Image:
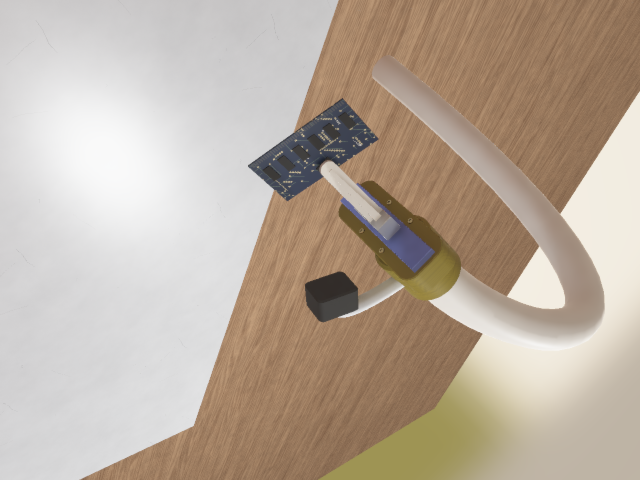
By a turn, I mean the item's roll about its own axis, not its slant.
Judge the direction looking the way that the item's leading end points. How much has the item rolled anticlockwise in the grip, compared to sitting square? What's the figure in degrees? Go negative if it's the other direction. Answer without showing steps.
20

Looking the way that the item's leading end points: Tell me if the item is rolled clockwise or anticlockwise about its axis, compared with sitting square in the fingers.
Anticlockwise

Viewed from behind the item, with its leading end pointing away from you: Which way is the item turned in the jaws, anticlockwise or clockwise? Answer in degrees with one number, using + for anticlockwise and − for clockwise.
20
